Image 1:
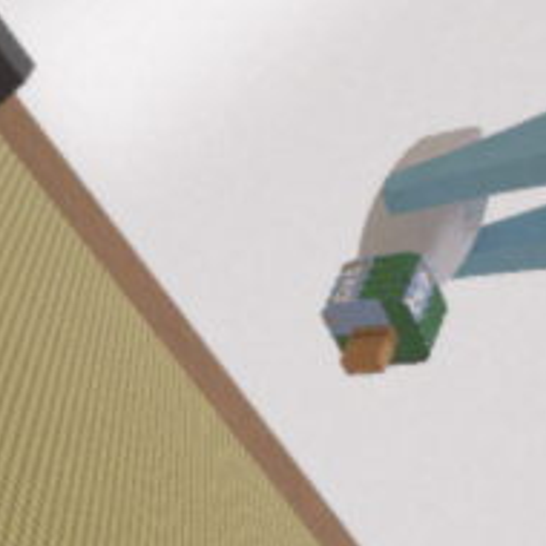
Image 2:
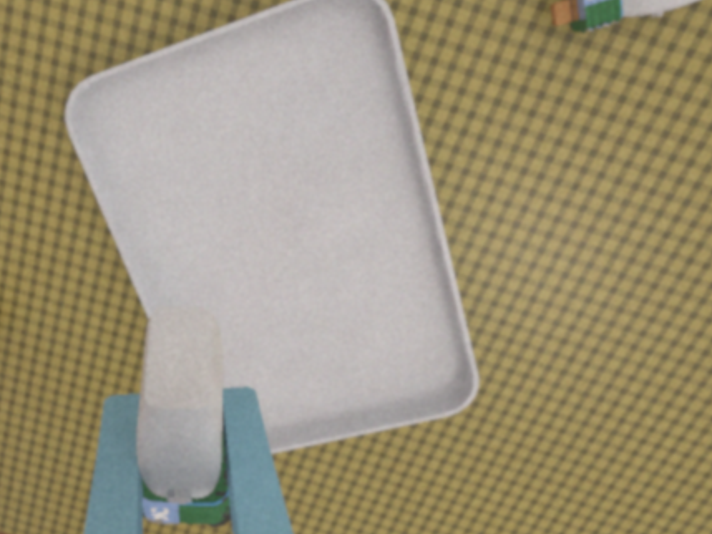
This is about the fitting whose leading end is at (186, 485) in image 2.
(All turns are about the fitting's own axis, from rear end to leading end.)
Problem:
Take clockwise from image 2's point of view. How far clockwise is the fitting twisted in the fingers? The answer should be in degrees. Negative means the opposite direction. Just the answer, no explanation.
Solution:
+5.9
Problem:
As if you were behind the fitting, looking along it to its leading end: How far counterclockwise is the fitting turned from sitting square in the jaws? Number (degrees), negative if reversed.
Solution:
-5.9
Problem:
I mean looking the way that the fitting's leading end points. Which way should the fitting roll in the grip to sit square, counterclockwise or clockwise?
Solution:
counterclockwise
